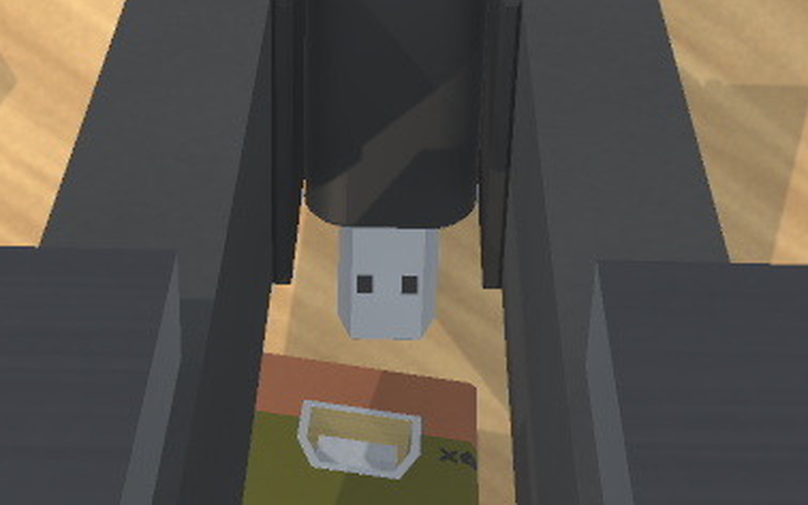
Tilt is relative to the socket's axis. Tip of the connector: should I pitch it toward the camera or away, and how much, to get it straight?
Toward, 11°
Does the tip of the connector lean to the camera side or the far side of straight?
It leans to the far side, by 11°.
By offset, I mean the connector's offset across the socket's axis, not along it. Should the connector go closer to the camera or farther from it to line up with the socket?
Closer
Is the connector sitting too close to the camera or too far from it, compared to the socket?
Too far
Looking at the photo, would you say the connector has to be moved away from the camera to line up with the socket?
No
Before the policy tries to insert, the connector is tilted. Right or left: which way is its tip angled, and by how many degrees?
Right, 6 degrees
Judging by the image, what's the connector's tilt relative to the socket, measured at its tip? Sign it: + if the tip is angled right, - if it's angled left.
6°
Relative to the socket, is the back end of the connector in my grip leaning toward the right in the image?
No
